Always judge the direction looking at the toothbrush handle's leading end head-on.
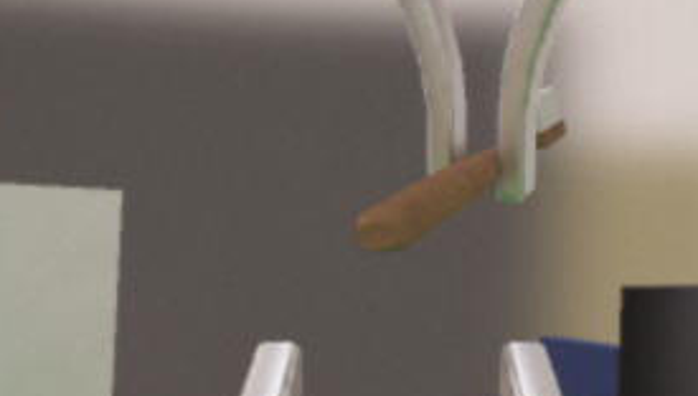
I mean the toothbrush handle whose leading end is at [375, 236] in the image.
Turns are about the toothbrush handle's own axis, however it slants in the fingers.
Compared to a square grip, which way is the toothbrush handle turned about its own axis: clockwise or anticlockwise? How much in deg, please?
9° anticlockwise
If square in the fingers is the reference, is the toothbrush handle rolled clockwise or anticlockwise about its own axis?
anticlockwise
